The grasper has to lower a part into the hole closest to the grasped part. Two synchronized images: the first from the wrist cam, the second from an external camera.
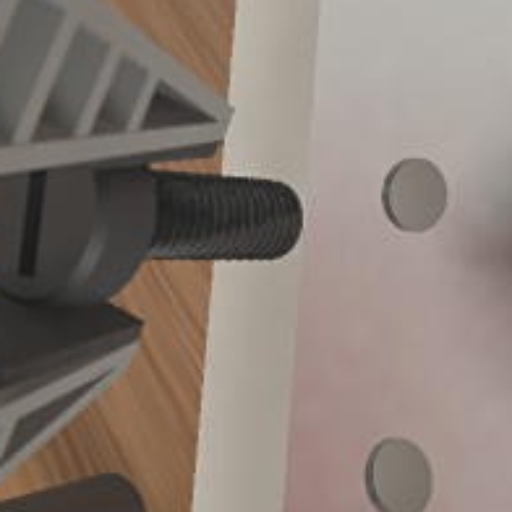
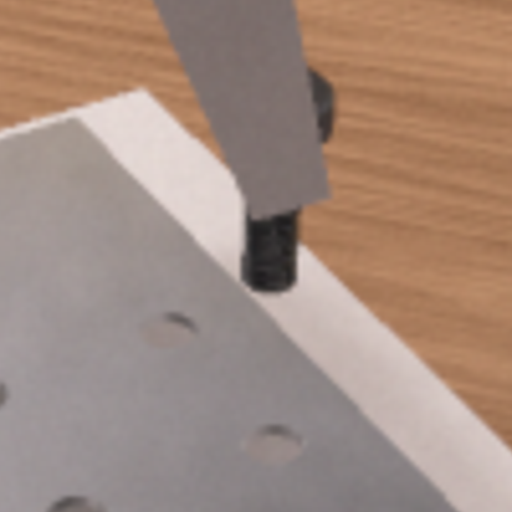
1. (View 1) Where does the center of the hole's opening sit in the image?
(414, 194)
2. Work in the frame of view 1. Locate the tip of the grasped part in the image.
(273, 219)
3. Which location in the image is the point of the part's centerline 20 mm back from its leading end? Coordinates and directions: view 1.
(131, 213)
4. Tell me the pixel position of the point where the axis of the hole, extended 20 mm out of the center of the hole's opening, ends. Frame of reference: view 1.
(321, 186)
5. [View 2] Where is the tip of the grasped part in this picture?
(268, 279)
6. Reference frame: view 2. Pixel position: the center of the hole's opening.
(273, 444)
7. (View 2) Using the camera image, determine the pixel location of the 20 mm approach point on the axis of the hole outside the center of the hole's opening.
(274, 332)
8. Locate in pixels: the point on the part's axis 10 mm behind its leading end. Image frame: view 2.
(271, 219)
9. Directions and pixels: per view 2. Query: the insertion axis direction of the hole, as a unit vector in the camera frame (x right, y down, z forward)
[-0.05, 0.80, 0.60]
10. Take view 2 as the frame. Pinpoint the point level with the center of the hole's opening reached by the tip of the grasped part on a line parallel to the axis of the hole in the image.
(267, 428)
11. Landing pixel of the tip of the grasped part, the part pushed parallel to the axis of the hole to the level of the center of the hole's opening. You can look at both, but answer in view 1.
(403, 225)
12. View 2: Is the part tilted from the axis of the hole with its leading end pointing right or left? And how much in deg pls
2° left
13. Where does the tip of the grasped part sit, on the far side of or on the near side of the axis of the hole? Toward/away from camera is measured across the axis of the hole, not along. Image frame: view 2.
far side
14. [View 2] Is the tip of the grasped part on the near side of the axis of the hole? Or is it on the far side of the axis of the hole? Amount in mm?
3.7 mm to the far side
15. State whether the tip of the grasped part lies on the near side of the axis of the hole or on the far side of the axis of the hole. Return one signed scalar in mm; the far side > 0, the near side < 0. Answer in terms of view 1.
1.2
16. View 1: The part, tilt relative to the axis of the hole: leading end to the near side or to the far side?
near side
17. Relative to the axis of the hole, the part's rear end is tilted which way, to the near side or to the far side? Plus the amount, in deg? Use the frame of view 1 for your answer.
3° to the far side
